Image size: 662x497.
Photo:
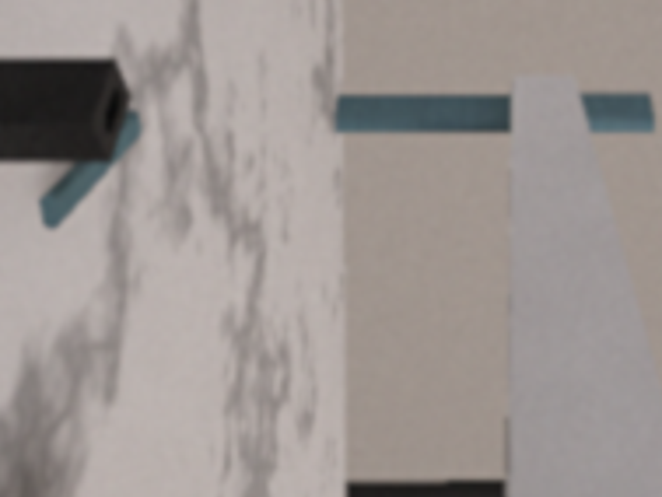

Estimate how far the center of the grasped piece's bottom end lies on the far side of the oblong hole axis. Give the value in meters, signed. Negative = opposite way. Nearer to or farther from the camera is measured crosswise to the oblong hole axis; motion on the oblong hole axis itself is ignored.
-0.001
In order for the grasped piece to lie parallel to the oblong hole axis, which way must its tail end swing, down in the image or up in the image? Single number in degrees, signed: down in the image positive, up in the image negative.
0
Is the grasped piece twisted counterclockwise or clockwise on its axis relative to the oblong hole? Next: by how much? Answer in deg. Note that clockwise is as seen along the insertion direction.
Can't tell exactly from this view: somewhere between 30 degrees clockwise and 4 degrees counterclockwise. A closer look or another angle would help.
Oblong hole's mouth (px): (112, 109)
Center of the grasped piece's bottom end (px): (337, 113)
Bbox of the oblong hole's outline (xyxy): [104, 87, 120, 133]
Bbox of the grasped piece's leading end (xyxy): [334, 94, 340, 133]
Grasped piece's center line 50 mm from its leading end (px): (620, 112)
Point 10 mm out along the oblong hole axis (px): (169, 109)
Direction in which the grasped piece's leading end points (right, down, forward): [-1.00, 0.00, -0.02]
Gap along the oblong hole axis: 0.040 m
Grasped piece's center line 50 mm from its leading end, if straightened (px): (620, 113)
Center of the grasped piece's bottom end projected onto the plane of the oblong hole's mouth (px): (111, 114)
